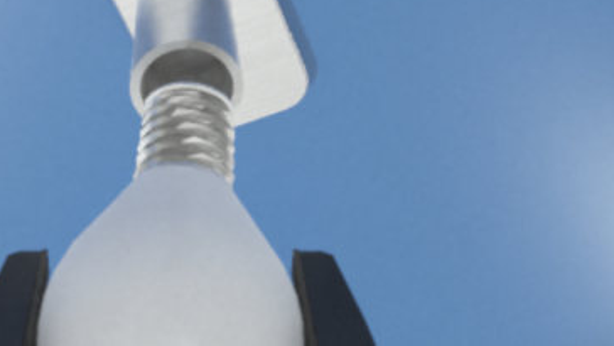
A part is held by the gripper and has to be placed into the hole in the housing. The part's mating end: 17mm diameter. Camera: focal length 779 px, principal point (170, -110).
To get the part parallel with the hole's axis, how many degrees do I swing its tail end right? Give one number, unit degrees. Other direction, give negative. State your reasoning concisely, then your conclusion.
Leading end at (189, 108)
30 mm back along its center line: (175, 272)
If it were straight, that would be at (194, 236)
The difference has a component of 20.4 px left
At about 6.65 px/mm, that's 20.4 / 6.65 = 3.1 mm
Its tail end leans asin(3.1 / 30) = 6° that way, so its leading end points right
Final answer: 6
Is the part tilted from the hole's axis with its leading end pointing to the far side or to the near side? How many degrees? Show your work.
Leading end at (189, 108)
30 mm back along its center line: (175, 272)
If it were straight, that would be at (194, 236)
The difference has a component of 44.3 px to the far side
At about 5.04 px/mm, that's 44.3 / 5.04 = 8.8 mm
Its tail end leans asin(8.8 / 30) = 17° that way, so its leading end points to the near side
Final answer: 17° to the near side
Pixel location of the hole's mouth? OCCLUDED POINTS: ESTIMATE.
(186, 88)
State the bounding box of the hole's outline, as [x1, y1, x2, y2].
[139, 48, 233, 126]
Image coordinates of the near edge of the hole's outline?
(185, 48)
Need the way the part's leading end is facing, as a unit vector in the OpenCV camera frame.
[0.09, -0.63, 0.77]
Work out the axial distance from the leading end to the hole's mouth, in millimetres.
5.9
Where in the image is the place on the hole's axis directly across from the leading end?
(187, 107)
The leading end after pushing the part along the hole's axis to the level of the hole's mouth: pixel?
(189, 88)
